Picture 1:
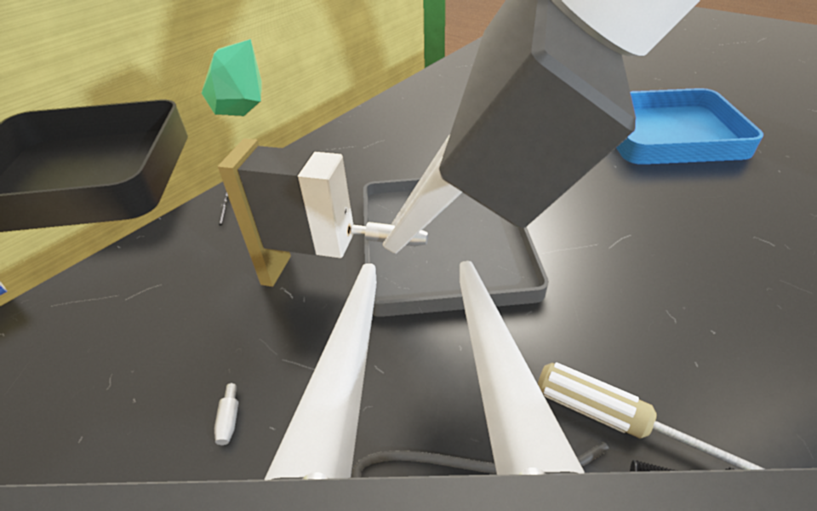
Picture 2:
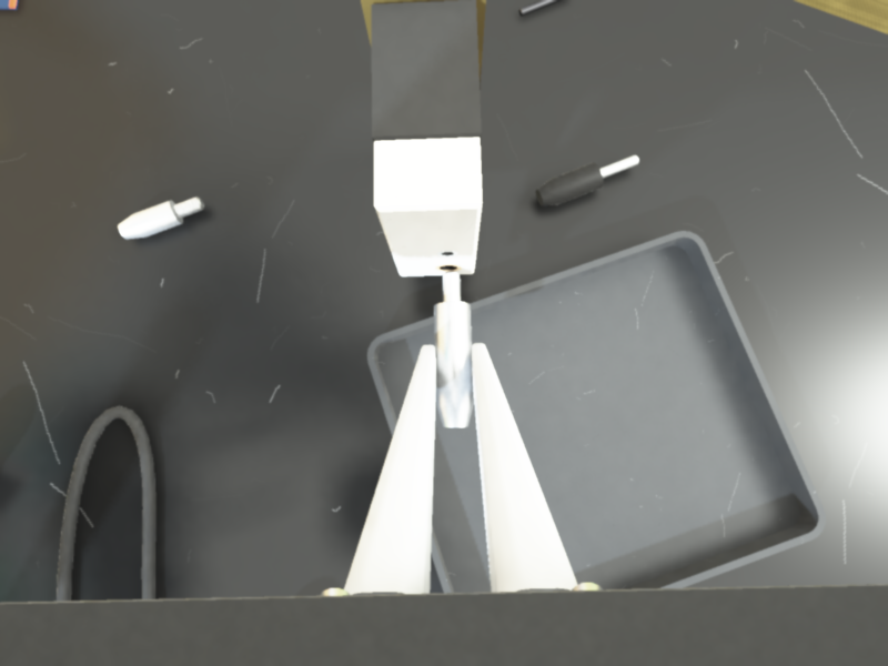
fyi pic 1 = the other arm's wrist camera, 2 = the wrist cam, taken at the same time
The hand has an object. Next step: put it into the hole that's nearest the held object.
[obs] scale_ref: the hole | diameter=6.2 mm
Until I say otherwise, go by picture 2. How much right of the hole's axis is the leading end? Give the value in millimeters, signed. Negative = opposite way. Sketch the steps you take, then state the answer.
Leading end at x=451, y=272, hole at x=448, y=267
Gap along the axis ≈ 1.7 mm
Pushed straight in, it lands at x=450, y=267
Its miss has a component of 2.6 px right
Scale that way ≈ 3.07 px/mm
Offset = 2.6 / 3.07 = 0.8 mm
=> +0.8
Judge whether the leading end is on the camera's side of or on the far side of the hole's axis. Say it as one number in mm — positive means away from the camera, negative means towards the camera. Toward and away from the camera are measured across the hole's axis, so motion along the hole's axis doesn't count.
0.0
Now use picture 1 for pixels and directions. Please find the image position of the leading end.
x=351, y=229
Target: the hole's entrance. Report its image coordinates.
x=348, y=229
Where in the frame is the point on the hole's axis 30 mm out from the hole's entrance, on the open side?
x=393, y=235
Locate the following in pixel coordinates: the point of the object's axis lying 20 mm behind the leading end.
x=381, y=233
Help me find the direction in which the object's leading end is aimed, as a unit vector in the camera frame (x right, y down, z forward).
[-0.97, -0.13, 0.19]
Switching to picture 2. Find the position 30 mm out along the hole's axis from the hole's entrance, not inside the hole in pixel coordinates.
x=450, y=359
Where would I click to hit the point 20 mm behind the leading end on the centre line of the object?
x=452, y=333
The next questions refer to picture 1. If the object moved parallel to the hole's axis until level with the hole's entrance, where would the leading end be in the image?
x=349, y=229
